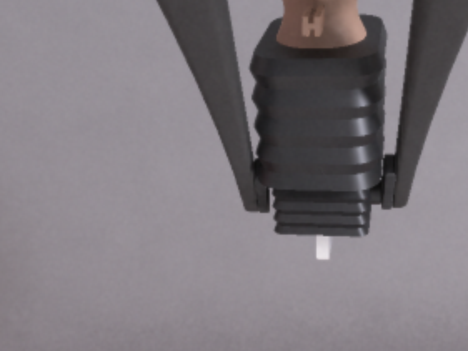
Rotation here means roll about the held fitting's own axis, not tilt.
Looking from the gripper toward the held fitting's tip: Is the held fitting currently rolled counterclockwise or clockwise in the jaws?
clockwise
